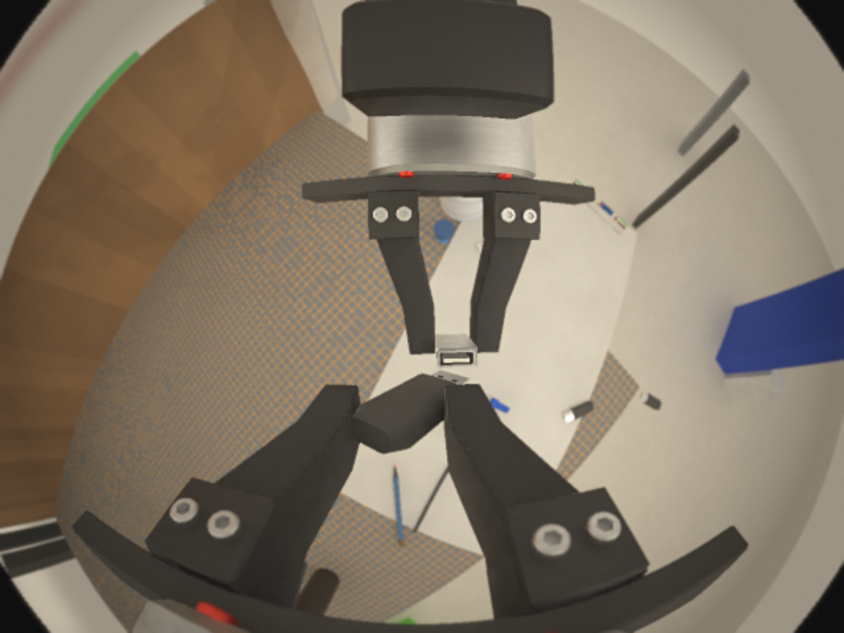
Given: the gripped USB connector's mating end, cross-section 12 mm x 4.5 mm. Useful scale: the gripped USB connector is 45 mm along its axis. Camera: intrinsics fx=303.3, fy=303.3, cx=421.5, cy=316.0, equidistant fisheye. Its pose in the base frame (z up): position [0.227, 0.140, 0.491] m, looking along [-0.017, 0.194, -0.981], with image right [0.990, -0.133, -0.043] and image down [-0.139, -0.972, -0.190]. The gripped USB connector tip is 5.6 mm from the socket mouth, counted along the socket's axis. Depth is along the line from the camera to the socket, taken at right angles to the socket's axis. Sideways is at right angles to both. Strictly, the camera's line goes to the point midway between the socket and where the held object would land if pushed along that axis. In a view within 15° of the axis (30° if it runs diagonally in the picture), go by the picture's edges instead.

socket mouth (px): x=456, y=358
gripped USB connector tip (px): x=454, y=379
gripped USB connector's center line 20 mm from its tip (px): x=424, y=399
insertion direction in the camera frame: [0.00, -0.11, 0.99]
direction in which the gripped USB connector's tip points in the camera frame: [0.53, -0.13, 0.84]
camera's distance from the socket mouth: 11.2 cm
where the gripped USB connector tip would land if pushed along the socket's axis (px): x=452, y=374
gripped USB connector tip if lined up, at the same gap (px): x=458, y=362

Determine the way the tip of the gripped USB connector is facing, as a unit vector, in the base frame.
[0.52, 0.22, -0.82]

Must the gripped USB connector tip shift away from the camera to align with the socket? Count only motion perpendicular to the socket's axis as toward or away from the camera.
no

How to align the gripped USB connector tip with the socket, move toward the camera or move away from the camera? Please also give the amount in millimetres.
toward, 5.3 mm

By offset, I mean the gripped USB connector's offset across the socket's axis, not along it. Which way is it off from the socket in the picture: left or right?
Left

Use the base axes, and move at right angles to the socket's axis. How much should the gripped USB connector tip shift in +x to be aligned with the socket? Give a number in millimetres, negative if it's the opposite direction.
2.2

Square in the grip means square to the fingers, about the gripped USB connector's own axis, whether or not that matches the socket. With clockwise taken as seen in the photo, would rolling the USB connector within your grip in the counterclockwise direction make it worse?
No

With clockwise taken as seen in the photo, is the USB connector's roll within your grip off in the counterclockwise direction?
No

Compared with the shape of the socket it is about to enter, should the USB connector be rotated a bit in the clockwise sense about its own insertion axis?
No

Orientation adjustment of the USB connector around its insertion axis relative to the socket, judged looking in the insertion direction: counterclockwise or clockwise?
counterclockwise

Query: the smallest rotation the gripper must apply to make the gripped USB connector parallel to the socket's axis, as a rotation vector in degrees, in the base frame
[3, 30, 10]

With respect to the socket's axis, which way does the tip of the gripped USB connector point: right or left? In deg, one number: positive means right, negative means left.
30.0
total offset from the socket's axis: 6.4 mm
